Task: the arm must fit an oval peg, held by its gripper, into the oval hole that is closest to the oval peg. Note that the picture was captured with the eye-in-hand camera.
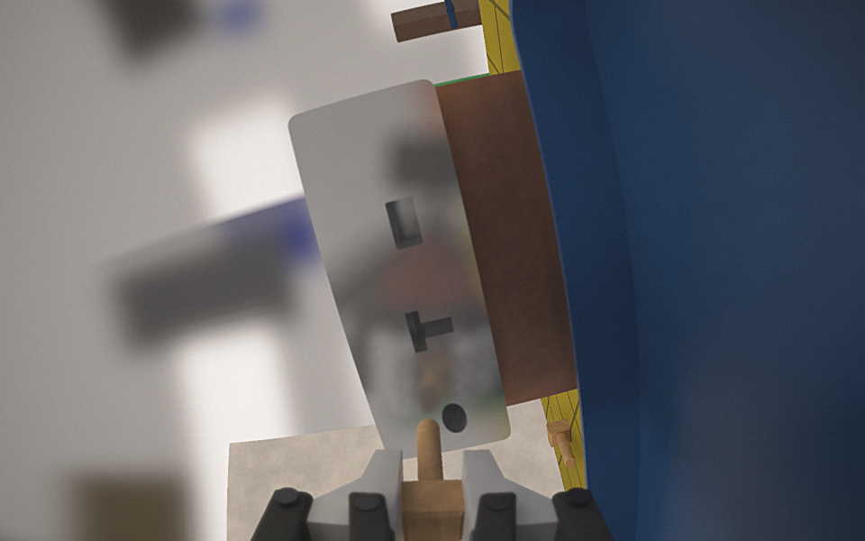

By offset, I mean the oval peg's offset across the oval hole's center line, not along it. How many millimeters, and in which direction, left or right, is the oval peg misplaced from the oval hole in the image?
7.2 mm, left
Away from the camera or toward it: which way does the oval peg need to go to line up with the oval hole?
away
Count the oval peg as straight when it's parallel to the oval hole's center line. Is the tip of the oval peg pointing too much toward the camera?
Yes
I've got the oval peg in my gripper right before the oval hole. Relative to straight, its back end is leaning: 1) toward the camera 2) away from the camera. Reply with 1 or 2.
2
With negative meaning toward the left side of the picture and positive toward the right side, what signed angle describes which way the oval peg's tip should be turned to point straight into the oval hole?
+2°
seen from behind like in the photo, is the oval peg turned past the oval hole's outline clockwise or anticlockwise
clockwise
